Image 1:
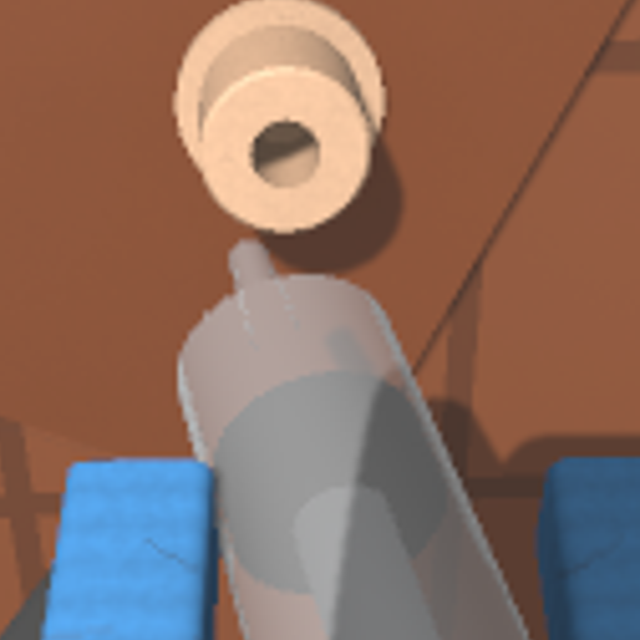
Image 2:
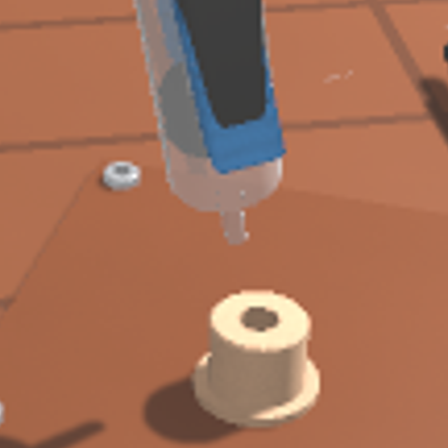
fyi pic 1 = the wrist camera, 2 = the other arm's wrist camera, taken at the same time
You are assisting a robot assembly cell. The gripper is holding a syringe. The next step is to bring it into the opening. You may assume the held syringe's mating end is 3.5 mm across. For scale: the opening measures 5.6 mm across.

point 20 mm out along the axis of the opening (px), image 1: [298, 270]
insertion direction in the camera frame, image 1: [-0.05, -0.61, 0.79]

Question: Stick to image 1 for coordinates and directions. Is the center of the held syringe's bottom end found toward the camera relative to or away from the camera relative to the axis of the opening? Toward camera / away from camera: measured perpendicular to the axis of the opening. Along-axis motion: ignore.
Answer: away
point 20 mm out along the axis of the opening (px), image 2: [264, 197]

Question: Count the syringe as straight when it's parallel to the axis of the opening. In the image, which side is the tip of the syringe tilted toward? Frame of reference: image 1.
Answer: Left
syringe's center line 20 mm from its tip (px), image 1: [312, 439]
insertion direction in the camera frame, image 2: [0.00, 0.83, 0.55]
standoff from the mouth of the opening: 12 mm
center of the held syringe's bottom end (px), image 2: [235, 237]
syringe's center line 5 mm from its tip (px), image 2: [231, 211]
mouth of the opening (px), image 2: [259, 318]
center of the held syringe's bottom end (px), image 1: [247, 256]
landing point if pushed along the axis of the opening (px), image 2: [233, 306]

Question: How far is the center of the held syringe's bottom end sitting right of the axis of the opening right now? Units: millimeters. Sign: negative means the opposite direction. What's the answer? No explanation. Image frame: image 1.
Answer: -4
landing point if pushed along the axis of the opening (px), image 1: [244, 191]

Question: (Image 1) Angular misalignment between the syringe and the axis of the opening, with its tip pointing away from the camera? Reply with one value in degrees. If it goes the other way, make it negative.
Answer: -11

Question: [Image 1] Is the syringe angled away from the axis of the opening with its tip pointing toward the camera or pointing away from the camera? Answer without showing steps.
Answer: toward
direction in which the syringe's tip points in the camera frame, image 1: [-0.23, -0.72, 0.65]
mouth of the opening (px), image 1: [285, 154]

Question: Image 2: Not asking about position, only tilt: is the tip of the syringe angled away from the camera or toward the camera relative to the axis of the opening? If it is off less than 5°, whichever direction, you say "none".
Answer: away
